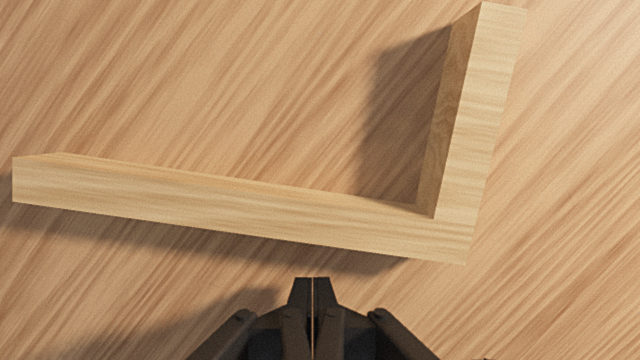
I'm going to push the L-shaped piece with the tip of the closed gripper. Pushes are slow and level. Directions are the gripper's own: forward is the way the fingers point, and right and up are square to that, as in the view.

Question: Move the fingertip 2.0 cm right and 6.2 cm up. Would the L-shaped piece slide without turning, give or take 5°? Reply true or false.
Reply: false

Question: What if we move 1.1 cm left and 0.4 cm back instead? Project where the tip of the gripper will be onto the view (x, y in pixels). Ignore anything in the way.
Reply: (284, 305)
